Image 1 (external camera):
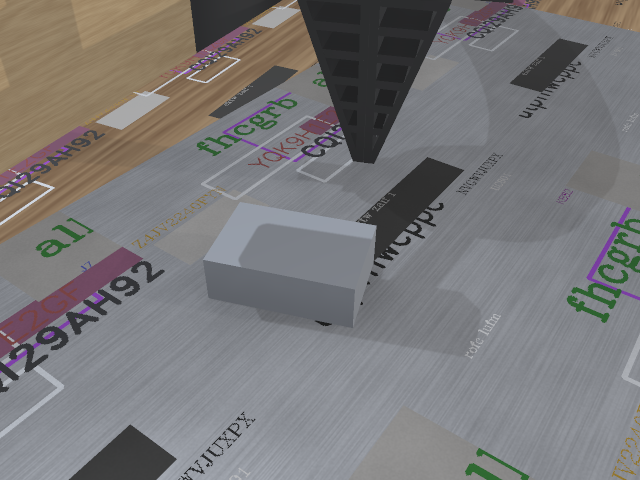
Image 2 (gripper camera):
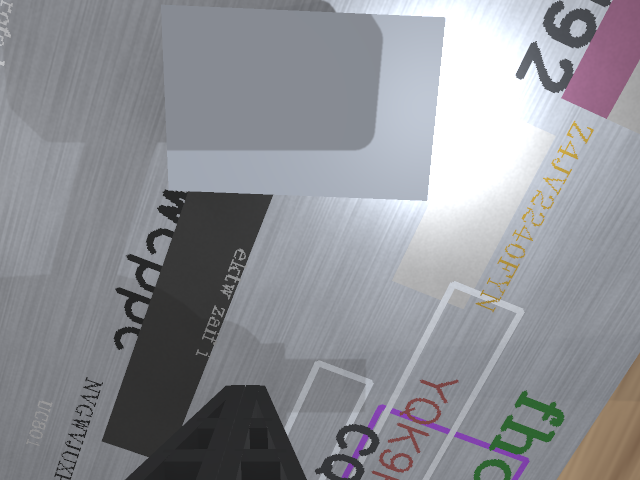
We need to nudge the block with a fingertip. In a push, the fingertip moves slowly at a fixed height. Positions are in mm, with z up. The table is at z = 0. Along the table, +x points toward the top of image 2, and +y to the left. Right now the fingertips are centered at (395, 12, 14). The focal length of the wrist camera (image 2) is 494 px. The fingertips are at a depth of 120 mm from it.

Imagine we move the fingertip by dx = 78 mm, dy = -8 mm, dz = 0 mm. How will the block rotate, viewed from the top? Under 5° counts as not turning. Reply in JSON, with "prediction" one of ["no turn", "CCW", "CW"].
{"prediction": "CW"}

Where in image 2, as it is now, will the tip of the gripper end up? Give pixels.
(272, 69)

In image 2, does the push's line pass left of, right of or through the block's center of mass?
Left of it

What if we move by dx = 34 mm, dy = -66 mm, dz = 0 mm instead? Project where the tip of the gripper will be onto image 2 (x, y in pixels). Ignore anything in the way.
(532, 272)

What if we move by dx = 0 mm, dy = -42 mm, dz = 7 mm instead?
(426, 422)
